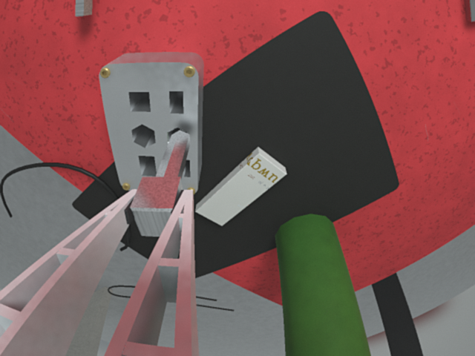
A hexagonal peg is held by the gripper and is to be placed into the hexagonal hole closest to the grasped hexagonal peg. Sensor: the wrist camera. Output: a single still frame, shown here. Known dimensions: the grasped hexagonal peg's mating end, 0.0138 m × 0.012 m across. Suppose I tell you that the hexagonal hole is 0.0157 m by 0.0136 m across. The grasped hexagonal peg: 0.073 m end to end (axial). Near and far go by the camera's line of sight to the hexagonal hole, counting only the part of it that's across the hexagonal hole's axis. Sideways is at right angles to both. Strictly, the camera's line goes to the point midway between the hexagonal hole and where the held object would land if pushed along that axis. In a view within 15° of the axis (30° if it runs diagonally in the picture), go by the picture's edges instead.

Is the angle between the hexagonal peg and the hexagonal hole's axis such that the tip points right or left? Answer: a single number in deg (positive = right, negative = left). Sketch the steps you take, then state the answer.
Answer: Tip at (181, 138)
50 mm back along its center line: (165, 190)
If it were straight, that would be at (165, 190)
The difference has a component of 0.0 px left
At about 1.96 px/mm, that's 0.0 / 1.96 = 0.0 mm
Its tail end leans asin(0.0 / 50) = 0° that way
Answer: 0

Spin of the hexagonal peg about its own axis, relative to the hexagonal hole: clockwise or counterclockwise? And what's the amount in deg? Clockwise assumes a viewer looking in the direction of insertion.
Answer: 5° counterclockwise

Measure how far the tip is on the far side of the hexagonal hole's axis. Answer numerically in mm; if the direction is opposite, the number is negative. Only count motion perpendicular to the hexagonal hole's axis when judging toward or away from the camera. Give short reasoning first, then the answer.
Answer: Tip at (181, 138), hexagonal hole at (177, 137)
Gap along the axis ≈ 7.3 mm
Pushed straight in, it lands at (183, 133)
Its miss has a component of 5.9 px towards the camera
Scale that way ≈ 1.24 px/mm
Offset = 5.9 / 1.24 = 4.8 mm
Answer: -4.8

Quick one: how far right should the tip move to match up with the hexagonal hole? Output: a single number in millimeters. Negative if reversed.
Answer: -2.4

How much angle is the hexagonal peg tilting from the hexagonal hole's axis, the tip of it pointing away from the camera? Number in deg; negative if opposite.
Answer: 0

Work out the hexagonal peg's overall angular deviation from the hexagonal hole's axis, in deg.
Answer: 0
